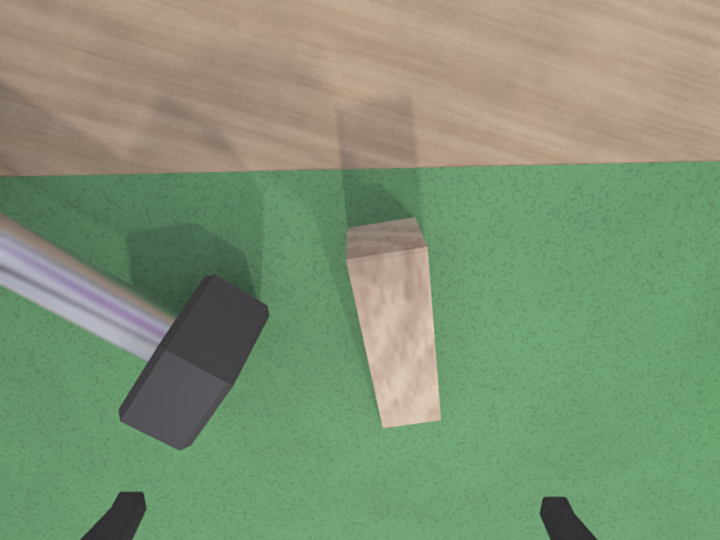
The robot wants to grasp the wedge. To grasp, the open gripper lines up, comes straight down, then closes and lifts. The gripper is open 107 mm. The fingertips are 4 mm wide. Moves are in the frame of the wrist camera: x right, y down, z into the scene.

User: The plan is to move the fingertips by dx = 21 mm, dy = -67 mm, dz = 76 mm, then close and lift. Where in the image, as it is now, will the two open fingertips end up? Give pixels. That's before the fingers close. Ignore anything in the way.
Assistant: (272, 257) and (524, 263)

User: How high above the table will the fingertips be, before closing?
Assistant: 16 mm

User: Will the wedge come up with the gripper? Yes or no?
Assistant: Yes
